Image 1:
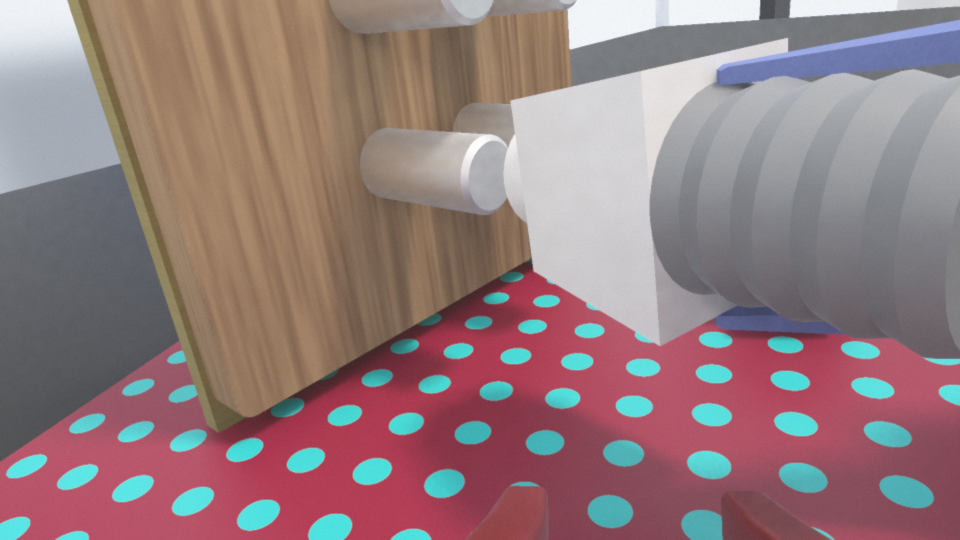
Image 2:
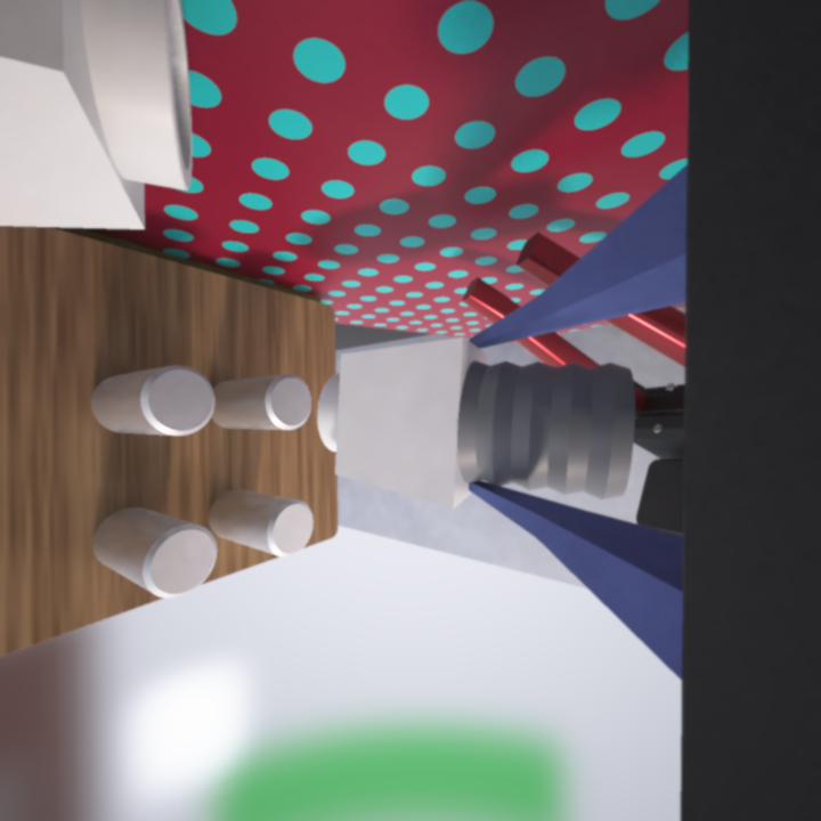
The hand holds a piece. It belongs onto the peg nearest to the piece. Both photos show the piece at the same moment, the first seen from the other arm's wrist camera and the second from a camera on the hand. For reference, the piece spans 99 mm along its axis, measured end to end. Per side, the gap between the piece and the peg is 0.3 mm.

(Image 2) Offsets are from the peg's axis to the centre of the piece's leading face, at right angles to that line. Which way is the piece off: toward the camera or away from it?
Away from the camera, 3.7 mm.
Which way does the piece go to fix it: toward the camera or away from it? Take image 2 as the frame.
Toward the camera, 3.7 mm.
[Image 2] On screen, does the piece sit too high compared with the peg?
No
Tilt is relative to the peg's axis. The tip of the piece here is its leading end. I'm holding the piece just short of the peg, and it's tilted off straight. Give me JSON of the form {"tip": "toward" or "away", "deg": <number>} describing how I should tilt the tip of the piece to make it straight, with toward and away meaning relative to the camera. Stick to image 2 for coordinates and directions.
{"tip": "away", "deg": 14}
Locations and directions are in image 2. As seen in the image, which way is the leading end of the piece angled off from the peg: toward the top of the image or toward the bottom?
top
